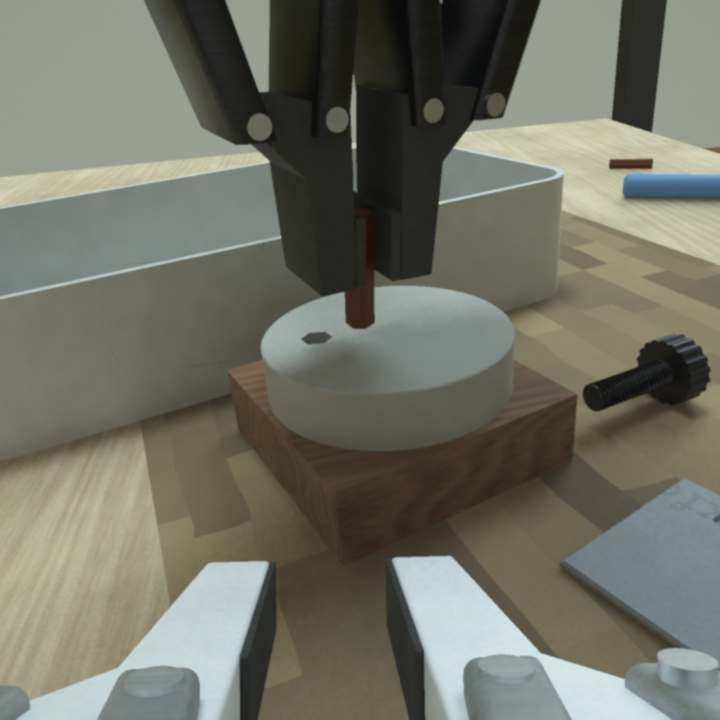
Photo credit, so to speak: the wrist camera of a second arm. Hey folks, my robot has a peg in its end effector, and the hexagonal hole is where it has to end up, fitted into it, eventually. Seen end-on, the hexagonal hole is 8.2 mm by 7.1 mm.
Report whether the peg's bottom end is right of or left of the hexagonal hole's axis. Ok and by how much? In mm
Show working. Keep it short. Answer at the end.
Lower end at (360, 324), hexagonal hole at (316, 337)
Gap along the axis ≈ 5.8 mm
Pushed straight in, it lands at (362, 345)
Its miss has a component of 44.4 px right
Scale that way ≈ 4.04 px/mm
Offset = 44.4 / 4.04 = 11.0 mm
Answer: Right, 11.0 mm

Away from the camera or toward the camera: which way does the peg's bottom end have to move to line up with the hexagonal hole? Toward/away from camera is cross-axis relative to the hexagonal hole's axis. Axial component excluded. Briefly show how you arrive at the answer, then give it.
Lower end at (360, 324), hexagonal hole at (316, 337)
Gap along the axis ≈ 5.8 mm
Pushed straight in, it lands at (362, 345)
Its miss has a component of 12.3 px toward the camera
Scale that way ≈ 1.72 px/mm
Offset = 12.3 / 1.72 = 7.2 mm
Answer: Away

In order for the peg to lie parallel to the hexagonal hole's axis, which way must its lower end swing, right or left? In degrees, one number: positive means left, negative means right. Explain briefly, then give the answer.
Lower end at (360, 324)
20 mm back along its center line: (358, 243)
If it were straight, that would be at (353, 243)
The difference has a component of 5.2 px right
At about 4.43 px/mm, that's 5.2 / 4.43 = 1.2 mm
Its rear end leans asin(1.2 / 20) = 3° that way, so its lower end points left
Answer: -3

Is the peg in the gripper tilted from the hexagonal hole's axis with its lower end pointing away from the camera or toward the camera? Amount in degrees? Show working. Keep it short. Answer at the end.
Lower end at (360, 324)
20 mm back along its center line: (358, 243)
If it were straight, that would be at (353, 243)
The difference has a component of 0.4 px toward the camera
At about 1.33 px/mm, that's 0.4 / 1.33 = 0.3 mm
Its rear end leans asin(0.3 / 20) = 1° that way, so its lower end points away from the camera
Answer: Away, 1°
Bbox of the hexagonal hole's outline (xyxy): [301, 331, 331, 344]
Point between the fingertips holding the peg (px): (357, 269)
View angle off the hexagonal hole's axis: 65°
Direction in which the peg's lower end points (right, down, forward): [0.02, 0.89, 0.47]
